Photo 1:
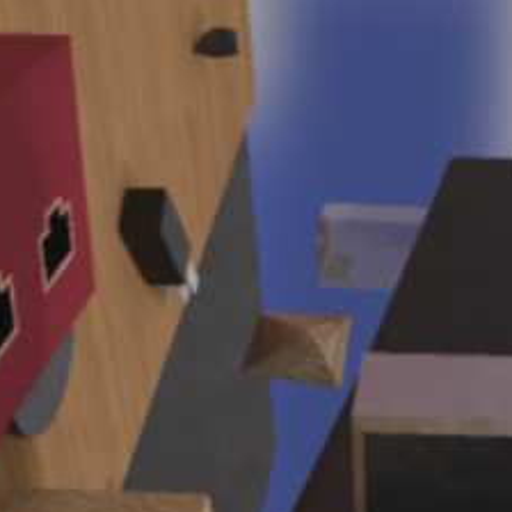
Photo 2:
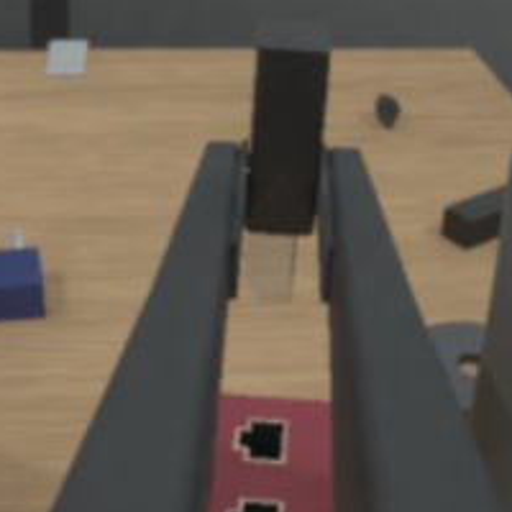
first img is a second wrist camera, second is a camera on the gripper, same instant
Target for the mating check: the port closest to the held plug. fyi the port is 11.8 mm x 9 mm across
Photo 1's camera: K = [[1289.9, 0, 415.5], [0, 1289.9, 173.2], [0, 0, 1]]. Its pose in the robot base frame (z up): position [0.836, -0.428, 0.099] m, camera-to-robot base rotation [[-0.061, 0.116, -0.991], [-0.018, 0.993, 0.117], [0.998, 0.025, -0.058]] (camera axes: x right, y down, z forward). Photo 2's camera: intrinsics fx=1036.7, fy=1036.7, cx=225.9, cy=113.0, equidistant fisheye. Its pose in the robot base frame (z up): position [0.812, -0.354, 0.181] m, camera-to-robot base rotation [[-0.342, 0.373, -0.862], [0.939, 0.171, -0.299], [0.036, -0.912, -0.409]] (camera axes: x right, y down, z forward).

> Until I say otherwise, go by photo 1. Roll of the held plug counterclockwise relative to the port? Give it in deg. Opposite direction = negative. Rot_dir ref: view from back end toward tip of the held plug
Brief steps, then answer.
Across its tip, its midline runs from [322, 217] to [323, 273]
Matched to the port, that would run from [322, 217] to [323, 274]
So it's rolled about 2° counterclockwise
Final answer: 2
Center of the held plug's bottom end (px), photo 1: [323, 246]
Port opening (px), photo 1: [57, 246]
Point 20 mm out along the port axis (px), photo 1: [196, 250]
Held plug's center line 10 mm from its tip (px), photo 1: [394, 249]
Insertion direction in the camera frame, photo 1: [-1.00, -0.03, 0.06]
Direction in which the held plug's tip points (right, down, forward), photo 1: [-1.00, -0.05, 0.07]
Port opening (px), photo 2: [266, 440]
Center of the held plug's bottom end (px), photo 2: [272, 286]
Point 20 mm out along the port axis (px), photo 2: [272, 364]
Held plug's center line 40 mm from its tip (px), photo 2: [289, 86]
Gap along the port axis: 37.9 mm
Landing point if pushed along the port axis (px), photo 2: [261, 438]
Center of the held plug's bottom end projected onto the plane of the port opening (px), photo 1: [57, 238]
